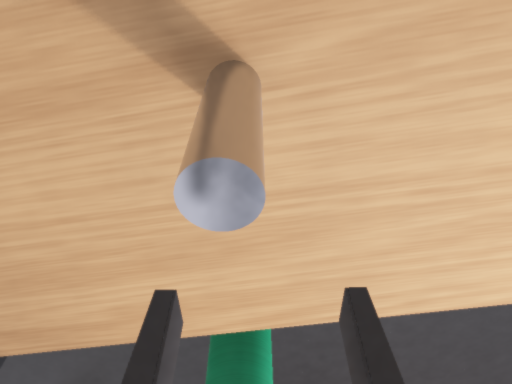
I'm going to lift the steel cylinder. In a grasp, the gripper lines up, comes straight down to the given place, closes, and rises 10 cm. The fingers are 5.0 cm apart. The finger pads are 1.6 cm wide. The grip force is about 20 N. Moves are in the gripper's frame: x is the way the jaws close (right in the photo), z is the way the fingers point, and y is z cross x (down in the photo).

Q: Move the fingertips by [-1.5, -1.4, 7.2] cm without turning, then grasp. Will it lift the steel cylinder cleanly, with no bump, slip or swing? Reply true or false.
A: true
